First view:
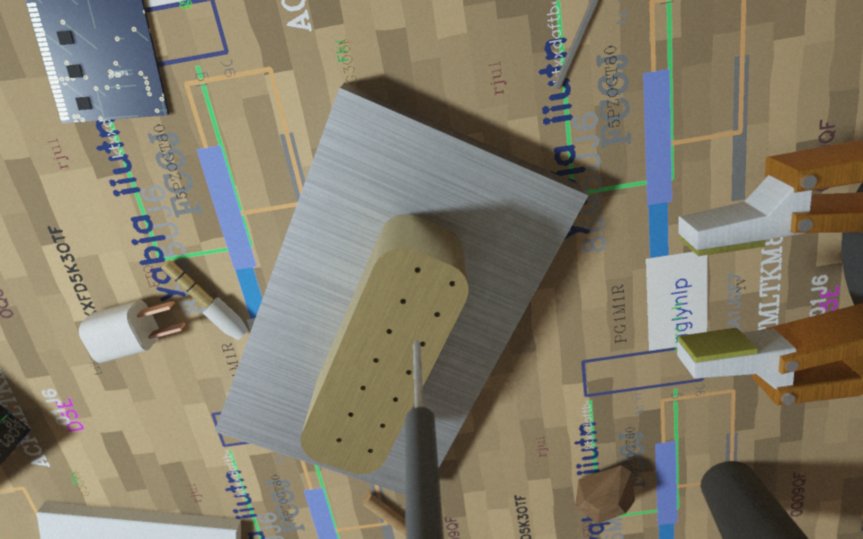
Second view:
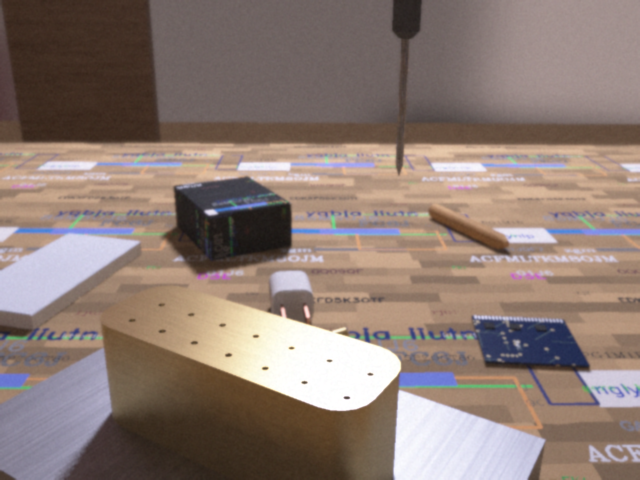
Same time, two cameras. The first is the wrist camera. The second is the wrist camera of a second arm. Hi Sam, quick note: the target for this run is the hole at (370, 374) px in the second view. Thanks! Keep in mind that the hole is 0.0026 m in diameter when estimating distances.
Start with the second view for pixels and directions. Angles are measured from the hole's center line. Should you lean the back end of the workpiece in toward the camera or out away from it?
away
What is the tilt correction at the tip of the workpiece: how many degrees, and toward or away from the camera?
2° toward the camera
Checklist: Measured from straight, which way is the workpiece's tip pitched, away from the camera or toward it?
The tip is pitched 2° away from the camera.
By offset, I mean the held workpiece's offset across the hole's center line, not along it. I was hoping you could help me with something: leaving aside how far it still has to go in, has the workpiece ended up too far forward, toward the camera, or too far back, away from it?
forward
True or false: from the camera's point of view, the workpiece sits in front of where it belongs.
True
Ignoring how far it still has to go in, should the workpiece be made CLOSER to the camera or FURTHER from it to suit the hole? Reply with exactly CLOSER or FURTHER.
FURTHER
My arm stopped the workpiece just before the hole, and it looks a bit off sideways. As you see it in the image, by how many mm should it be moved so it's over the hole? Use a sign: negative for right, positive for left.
+6 mm
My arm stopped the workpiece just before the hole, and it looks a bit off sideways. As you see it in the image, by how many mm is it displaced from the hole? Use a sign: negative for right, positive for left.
-6 mm
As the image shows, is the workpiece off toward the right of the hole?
Yes
